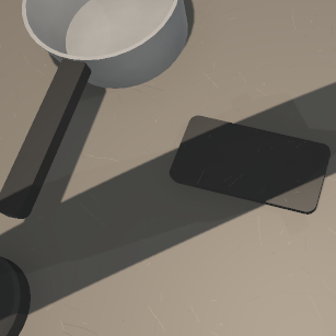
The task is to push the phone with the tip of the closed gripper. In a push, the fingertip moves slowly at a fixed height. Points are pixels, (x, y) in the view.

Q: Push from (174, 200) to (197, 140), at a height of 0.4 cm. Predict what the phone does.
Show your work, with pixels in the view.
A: In the view, it goes mostly up.
The center of mass is at (251, 163).
The push's line passes left of the center of mass.
Pushing up, left of the center of mass, turns it clockwise.
Answer: It slides, and turns clockwise by about 30° (seen from above).
